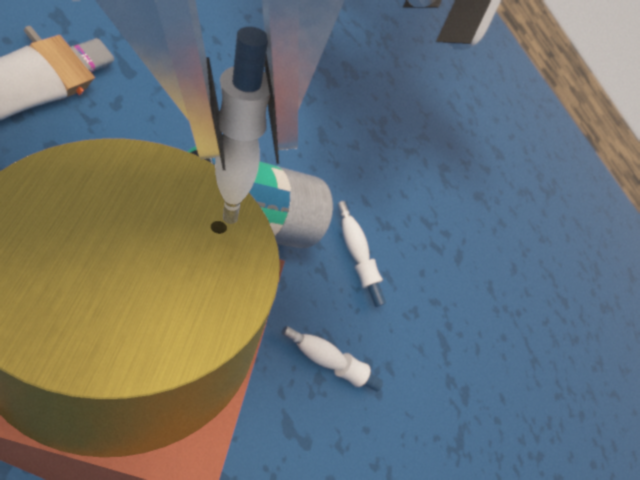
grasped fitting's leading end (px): (230, 218)
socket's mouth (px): (218, 227)
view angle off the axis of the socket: 39°
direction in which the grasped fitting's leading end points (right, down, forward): [-0.19, 0.58, 0.79]
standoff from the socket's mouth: 6.2 mm
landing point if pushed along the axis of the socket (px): (227, 232)
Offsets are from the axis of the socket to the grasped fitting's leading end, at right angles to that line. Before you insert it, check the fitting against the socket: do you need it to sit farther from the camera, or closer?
Farther
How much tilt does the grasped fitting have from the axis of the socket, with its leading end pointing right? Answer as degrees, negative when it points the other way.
3
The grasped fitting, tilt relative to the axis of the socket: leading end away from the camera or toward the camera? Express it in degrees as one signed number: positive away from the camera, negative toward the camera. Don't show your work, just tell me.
3
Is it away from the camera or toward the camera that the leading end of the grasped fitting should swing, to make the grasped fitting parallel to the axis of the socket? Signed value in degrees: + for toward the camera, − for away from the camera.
3
